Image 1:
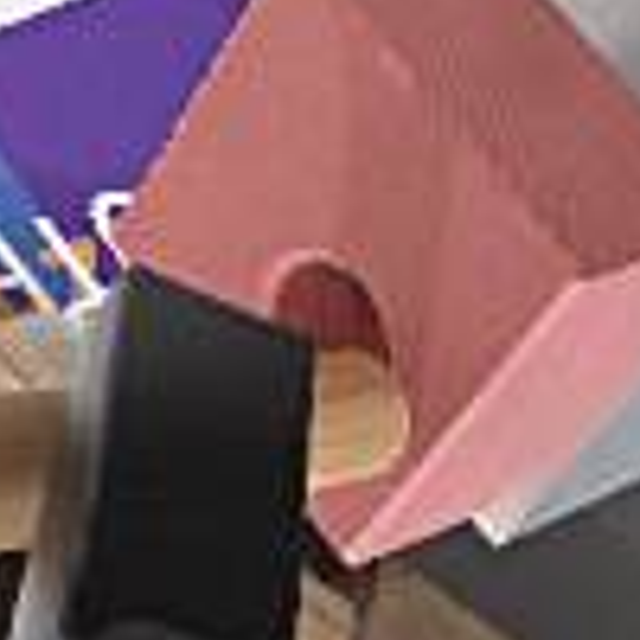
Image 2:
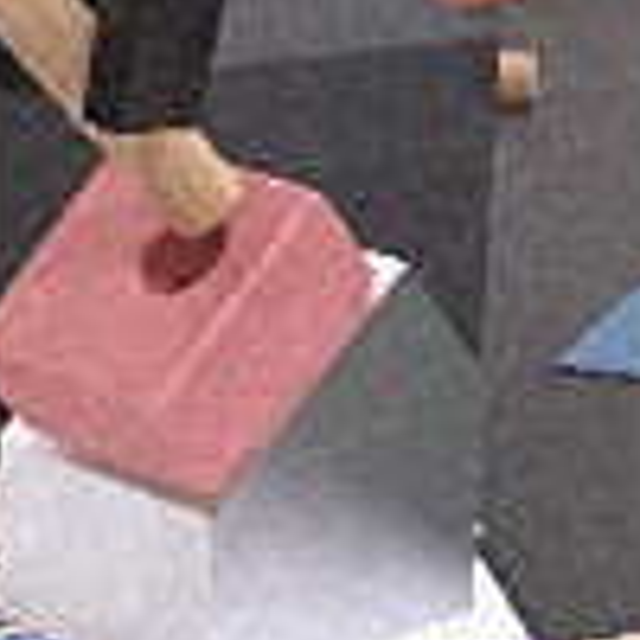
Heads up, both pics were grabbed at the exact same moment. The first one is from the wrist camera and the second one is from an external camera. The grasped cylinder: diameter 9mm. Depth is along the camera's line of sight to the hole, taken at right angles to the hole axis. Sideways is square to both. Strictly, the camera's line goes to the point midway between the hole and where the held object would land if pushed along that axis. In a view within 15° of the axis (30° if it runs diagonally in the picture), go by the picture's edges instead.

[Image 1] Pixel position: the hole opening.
[319, 339]
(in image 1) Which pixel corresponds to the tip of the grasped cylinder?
[354, 413]
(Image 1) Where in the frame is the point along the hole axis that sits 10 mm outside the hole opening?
[210, 370]
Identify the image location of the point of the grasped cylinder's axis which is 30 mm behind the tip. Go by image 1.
[29, 467]
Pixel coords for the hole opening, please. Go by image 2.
[178, 250]
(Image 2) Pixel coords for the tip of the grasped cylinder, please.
[208, 205]
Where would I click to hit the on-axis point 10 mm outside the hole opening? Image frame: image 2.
[138, 197]
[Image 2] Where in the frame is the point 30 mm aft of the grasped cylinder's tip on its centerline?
[52, 33]
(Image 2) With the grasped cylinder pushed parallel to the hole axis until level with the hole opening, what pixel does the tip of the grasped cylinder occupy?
[212, 211]
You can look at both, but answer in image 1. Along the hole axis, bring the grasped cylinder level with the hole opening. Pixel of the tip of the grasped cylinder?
[365, 409]
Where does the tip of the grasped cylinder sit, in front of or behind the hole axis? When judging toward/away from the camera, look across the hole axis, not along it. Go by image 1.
in front
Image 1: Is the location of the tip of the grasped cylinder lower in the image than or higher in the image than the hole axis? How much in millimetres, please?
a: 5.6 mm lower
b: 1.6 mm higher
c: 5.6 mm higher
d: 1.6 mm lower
a
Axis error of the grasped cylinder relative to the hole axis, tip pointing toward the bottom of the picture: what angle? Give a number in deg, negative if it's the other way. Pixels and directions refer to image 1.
+5
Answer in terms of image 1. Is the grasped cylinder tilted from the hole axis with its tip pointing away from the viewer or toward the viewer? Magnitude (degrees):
away, 10 deg
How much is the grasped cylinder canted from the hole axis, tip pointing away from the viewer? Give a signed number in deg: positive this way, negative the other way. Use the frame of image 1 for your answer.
+10
